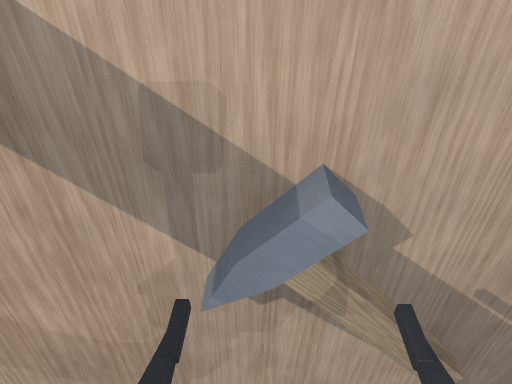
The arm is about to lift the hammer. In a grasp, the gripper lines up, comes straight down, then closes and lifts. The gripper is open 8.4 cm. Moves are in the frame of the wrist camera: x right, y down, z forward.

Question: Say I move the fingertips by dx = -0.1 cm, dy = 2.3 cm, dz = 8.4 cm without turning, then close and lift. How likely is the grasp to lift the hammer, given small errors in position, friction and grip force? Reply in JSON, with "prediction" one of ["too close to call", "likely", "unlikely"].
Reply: {"prediction": "unlikely"}

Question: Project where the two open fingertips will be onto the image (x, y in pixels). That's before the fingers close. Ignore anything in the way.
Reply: (213, 295) and (339, 298)

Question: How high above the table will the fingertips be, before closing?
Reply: 0.4 cm
